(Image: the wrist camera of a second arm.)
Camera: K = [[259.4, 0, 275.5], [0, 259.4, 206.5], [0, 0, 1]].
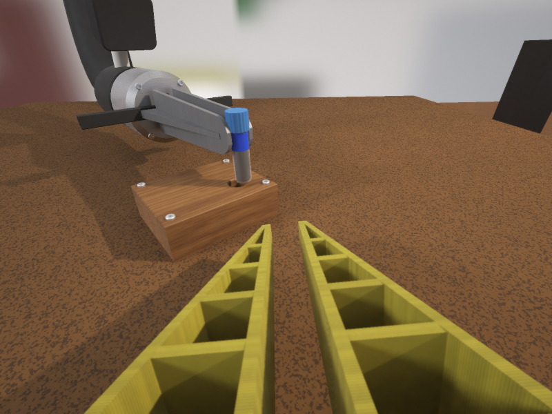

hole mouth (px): (237, 182)
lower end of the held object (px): (243, 180)
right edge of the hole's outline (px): (246, 181)
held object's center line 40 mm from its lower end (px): (236, 116)
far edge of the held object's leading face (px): (243, 176)
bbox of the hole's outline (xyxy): [228, 178, 246, 186]
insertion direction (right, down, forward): [0.01, 0.85, 0.52]
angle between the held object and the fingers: 91°
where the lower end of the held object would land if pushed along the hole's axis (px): (244, 184)
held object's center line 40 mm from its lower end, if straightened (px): (238, 115)
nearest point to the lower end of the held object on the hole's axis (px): (237, 178)
